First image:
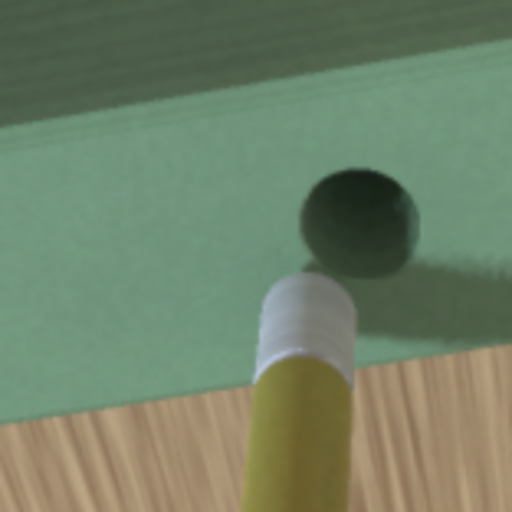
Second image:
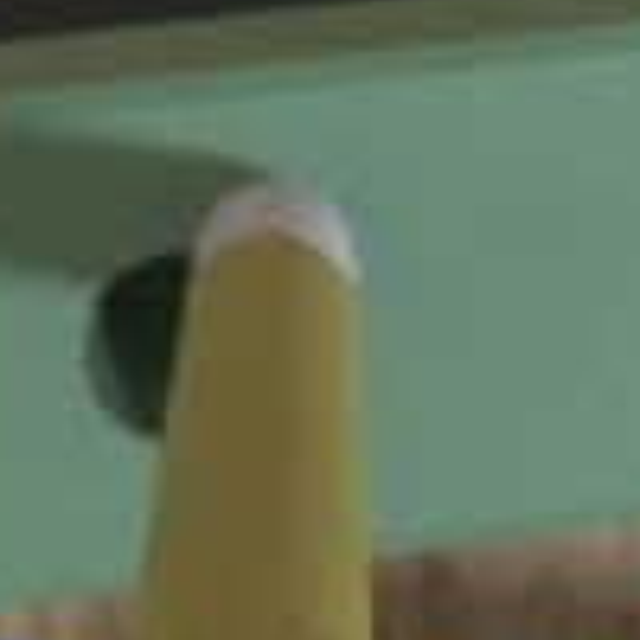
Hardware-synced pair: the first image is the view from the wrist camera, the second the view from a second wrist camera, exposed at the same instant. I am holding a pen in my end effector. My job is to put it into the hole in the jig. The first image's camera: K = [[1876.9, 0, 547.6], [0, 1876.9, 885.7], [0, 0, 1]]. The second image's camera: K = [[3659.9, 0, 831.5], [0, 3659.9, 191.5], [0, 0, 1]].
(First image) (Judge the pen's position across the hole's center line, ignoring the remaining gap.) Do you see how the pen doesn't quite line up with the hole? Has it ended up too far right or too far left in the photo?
It's ended up too far left.
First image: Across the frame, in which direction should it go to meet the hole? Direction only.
right
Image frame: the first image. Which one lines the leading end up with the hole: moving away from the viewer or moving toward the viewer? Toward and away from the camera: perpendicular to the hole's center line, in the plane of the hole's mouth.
Toward
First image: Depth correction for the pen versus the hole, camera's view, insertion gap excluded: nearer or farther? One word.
nearer
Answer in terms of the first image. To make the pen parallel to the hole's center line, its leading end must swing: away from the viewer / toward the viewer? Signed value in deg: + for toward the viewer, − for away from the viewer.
2
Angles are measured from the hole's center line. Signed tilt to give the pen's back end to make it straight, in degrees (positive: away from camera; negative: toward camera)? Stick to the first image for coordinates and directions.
+2°
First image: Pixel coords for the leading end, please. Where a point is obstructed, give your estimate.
(309, 310)
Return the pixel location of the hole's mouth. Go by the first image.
(361, 227)
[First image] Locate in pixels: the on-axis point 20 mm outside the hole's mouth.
(353, 360)
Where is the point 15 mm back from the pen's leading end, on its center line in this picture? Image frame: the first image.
(302, 406)
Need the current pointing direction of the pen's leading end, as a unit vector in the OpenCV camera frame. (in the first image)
[-0.05, -0.71, 0.70]
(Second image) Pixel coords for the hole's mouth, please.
(180, 350)
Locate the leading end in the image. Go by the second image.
(275, 255)
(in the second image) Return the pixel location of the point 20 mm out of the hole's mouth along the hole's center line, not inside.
(170, 428)
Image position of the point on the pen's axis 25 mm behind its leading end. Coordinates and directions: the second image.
(268, 364)
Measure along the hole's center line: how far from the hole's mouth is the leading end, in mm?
3.4 mm
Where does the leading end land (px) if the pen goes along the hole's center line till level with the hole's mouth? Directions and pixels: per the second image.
(274, 245)
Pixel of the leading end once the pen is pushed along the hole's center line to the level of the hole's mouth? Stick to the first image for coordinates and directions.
(311, 288)
